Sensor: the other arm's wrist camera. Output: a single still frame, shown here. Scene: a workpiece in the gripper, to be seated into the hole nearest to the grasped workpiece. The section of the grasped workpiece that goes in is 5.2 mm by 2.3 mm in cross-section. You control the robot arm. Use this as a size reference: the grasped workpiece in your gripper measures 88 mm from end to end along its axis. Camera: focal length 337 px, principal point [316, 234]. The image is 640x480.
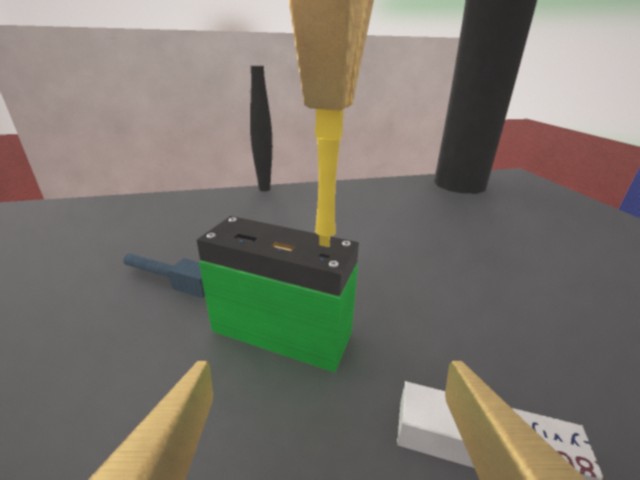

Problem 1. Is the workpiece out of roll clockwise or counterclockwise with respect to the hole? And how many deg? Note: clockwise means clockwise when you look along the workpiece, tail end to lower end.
Hard to tell from this view: somewhere between 19° clockwise and 22° counterclockwise. I'd look again from closer, or from another side.
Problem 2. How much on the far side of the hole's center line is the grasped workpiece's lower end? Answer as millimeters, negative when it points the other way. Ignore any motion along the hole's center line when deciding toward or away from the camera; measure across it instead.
+1
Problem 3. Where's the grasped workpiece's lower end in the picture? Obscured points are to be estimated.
[324, 245]
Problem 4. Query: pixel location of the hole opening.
[324, 255]
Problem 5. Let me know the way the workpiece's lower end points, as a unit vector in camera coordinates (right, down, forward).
[-0.02, 0.87, 0.49]
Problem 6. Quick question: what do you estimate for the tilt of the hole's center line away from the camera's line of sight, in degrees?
57°
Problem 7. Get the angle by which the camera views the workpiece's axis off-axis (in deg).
59°
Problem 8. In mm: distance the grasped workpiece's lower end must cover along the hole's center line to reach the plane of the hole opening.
6 mm
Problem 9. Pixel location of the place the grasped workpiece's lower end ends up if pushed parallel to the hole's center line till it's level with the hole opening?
[324, 254]
